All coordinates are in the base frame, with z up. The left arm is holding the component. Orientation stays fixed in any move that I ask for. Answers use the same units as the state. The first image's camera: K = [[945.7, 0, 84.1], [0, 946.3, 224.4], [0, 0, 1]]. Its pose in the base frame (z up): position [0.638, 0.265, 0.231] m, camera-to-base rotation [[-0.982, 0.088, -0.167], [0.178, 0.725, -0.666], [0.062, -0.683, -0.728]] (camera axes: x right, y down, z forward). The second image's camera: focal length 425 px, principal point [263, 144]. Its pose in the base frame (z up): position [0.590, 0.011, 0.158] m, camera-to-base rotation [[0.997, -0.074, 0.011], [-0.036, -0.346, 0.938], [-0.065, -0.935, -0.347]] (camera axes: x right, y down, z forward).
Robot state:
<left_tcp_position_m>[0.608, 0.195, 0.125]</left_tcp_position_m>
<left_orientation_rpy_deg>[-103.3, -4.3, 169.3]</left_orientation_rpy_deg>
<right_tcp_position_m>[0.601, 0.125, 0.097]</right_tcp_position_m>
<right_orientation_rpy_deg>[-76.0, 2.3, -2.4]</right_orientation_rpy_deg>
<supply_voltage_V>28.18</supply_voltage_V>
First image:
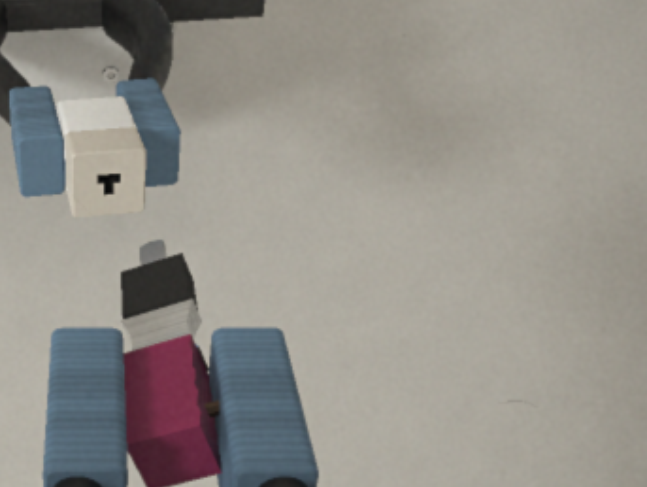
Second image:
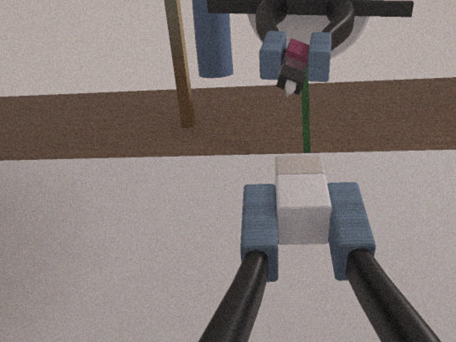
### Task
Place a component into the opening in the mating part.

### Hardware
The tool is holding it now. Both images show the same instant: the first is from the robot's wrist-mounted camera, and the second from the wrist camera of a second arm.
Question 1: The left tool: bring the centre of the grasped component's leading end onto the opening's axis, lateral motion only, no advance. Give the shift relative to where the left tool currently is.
[0.001, 0.002, -0.009]
